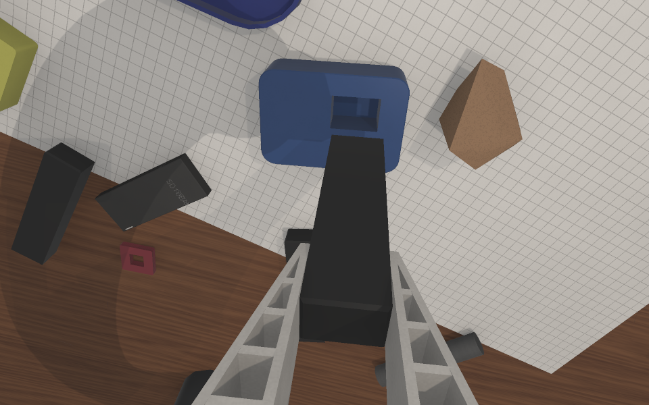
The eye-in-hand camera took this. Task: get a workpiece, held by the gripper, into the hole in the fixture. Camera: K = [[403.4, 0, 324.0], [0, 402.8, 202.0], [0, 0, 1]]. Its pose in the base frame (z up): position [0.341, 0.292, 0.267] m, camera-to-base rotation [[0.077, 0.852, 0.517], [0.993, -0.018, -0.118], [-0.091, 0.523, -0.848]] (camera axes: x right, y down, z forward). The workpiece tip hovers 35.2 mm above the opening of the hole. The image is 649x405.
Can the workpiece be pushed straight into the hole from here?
No. Swing the workpiece's back end 2° nearer to the camera, pivoting on its tip. Shift the workpiece 2.1 mm to the left and 8.8 mm nearer to the camera. Then push it straight in.
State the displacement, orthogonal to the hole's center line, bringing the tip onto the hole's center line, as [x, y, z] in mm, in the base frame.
[-8.9, -1.2, 0.0]
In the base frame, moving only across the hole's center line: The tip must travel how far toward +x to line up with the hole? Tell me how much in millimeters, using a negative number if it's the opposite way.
-8.9
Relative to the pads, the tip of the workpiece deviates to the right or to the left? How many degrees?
0°
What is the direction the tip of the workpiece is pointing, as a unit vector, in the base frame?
[-0.04, 0.01, -1.00]
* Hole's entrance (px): (355, 114)
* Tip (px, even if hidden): (356, 151)
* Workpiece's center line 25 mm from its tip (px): (354, 174)
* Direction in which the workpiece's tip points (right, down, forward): [0.10, -0.56, 0.82]
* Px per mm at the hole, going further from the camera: 1.6
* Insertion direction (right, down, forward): [0.09, -0.52, 0.85]
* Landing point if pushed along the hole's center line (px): (357, 127)
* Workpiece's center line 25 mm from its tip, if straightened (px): (354, 172)
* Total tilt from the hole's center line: 2°
